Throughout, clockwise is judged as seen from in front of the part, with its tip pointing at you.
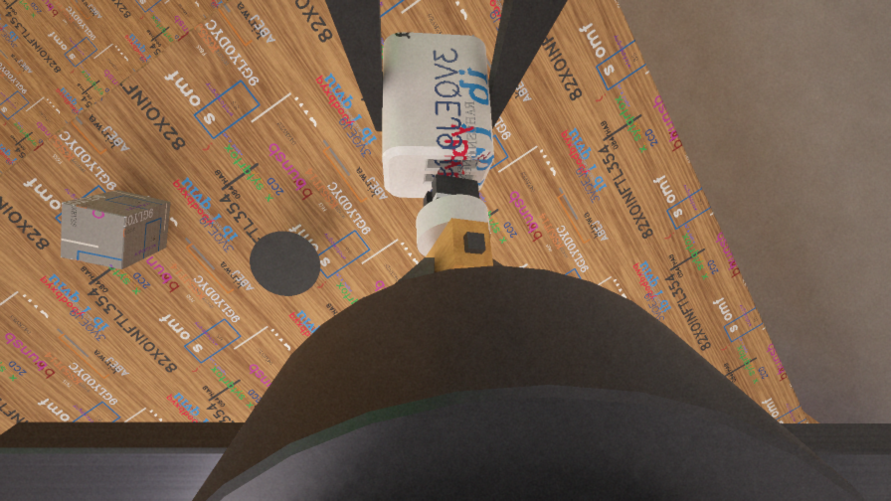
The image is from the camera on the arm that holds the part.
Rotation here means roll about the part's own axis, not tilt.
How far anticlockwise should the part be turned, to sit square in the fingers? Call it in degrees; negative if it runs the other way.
-18

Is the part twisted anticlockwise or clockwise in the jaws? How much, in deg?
18° anticlockwise
